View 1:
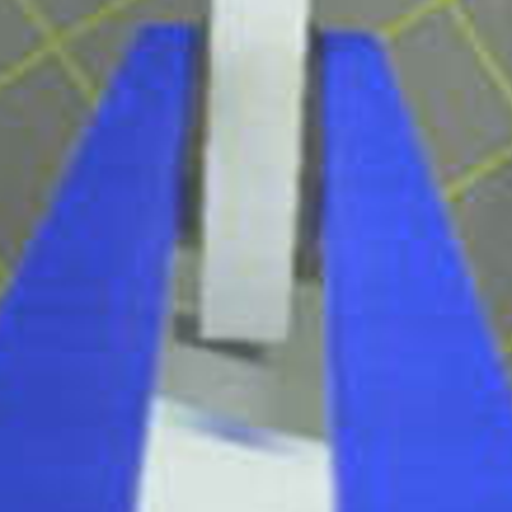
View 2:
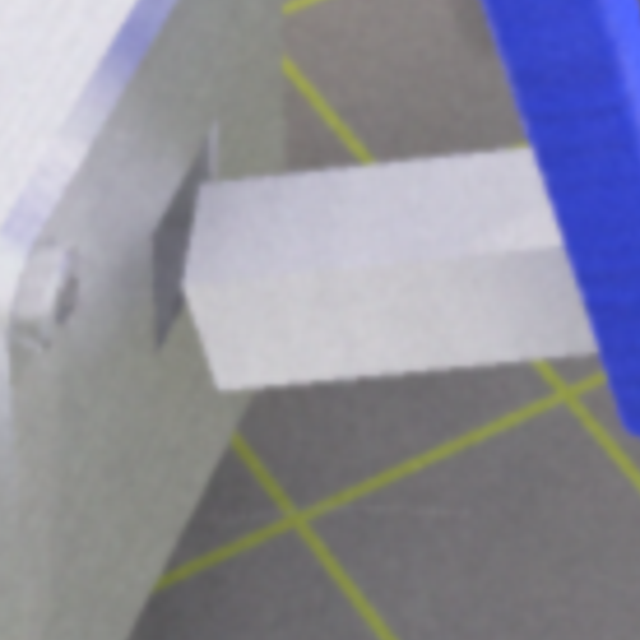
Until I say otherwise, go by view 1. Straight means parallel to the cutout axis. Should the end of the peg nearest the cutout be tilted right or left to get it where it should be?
left

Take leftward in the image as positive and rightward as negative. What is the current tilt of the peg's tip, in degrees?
-14°

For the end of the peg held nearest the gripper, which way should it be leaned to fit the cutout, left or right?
right

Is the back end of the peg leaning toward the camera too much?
Yes

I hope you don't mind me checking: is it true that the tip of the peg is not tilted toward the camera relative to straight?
Yes

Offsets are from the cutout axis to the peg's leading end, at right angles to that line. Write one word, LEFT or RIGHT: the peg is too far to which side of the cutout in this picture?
RIGHT

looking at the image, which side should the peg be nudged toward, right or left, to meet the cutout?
left

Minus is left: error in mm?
2 mm

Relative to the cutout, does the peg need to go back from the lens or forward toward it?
Forward toward the lens, 2 mm.

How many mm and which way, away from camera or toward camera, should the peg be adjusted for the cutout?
2 mm toward the camera.

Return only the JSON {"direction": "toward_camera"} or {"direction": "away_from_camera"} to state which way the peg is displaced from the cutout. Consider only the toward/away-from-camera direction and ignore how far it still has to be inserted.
{"direction": "away_from_camera"}
